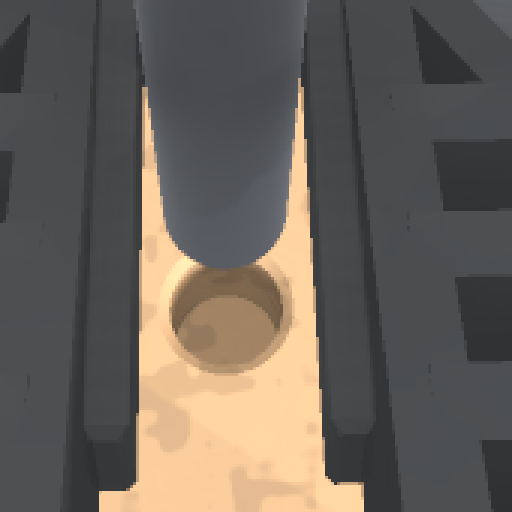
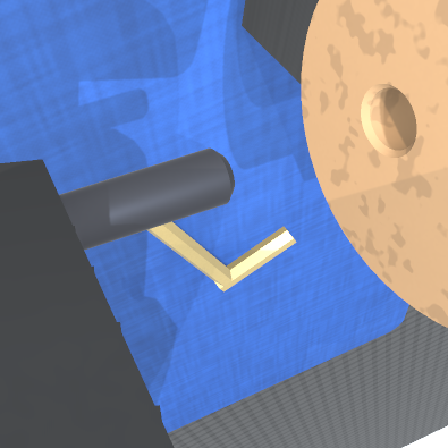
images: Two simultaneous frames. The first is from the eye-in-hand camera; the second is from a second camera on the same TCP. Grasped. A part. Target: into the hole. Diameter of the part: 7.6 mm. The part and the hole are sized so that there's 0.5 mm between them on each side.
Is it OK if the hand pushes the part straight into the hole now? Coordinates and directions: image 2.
Yes. It's lined up and straight, so guide it straight in.
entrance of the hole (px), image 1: (226, 307)
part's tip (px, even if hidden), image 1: (225, 213)
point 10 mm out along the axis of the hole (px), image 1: (225, 273)
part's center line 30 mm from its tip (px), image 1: (221, 14)
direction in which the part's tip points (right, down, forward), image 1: [-0.02, 0.40, 0.91]
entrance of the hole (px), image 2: (387, 121)
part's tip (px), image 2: (224, 173)
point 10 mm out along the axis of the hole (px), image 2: (321, 142)
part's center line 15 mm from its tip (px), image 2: (116, 208)
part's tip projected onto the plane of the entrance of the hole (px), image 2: (387, 120)
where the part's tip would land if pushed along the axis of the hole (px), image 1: (227, 306)
